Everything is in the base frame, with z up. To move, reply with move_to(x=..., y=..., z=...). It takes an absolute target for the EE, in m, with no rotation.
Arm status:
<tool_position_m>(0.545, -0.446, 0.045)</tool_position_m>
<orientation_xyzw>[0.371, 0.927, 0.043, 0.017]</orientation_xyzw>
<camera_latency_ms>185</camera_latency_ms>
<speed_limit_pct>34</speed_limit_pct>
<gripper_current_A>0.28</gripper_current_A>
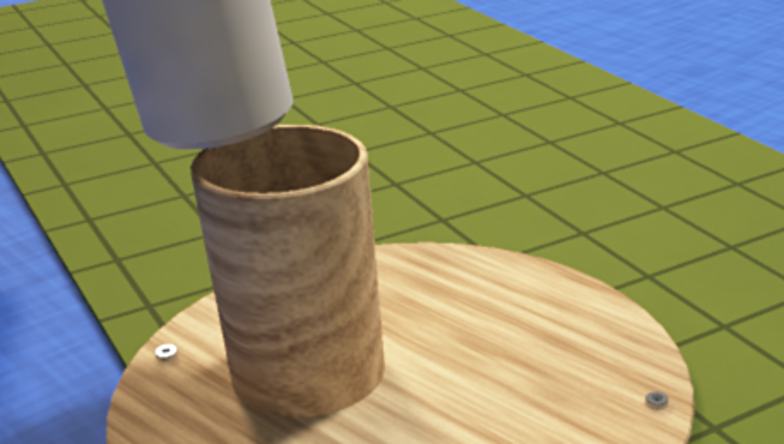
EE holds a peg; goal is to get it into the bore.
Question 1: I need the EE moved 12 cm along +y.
move_to(x=0.545, y=-0.326, z=0.045)

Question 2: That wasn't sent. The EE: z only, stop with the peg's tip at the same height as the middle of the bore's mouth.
move_to(x=0.545, y=-0.446, z=0.042)
